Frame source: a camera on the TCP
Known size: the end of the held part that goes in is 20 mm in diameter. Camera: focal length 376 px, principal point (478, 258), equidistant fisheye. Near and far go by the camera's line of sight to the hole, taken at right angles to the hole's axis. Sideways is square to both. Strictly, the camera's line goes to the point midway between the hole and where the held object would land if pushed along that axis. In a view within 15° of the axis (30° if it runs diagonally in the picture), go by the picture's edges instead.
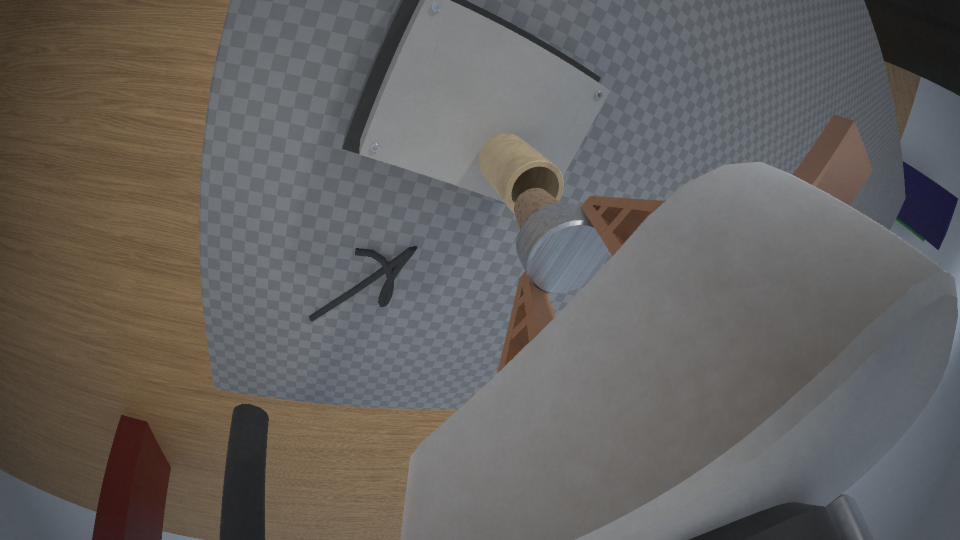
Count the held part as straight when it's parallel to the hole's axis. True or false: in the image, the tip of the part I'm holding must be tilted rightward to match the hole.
False
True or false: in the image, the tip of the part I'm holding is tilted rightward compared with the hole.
True
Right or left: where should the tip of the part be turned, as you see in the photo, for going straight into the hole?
left
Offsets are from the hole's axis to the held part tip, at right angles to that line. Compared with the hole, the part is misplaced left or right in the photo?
Left
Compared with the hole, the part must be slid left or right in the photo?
Right
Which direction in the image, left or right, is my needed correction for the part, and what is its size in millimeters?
Right, 5 mm
